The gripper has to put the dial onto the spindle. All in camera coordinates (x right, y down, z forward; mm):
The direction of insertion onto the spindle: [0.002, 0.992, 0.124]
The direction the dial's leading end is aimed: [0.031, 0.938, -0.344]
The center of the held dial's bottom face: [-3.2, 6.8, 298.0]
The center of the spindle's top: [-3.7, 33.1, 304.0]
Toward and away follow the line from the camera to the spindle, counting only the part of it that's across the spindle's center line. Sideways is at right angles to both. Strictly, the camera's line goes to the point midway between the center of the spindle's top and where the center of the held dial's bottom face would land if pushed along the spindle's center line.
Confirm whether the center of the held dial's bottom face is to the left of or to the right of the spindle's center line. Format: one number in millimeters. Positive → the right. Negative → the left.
+0.5

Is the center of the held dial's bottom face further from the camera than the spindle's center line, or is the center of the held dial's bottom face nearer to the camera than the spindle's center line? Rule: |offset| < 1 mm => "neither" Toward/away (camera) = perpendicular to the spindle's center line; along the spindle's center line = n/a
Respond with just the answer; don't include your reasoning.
Nearer

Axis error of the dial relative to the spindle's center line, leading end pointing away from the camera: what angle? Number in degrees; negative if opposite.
-27

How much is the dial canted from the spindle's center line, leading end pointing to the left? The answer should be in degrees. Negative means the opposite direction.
-1
